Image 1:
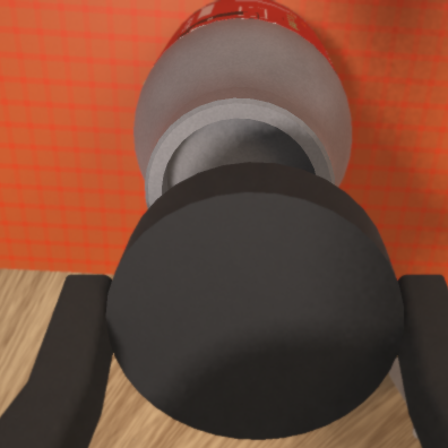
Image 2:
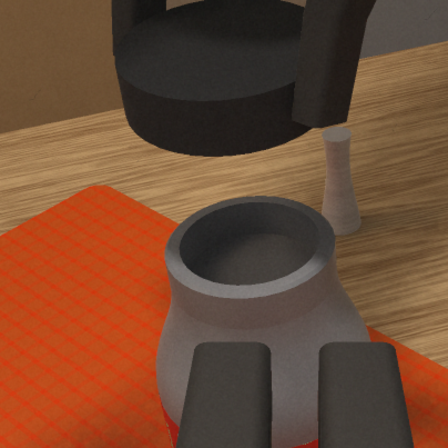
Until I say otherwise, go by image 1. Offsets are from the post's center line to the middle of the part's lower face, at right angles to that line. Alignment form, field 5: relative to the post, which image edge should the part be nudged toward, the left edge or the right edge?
Left edge

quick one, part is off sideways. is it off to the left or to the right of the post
to the right

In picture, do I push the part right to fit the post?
No

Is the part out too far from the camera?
Yes

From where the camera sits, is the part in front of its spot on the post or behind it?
behind

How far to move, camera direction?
3.5 mm toward the camera.
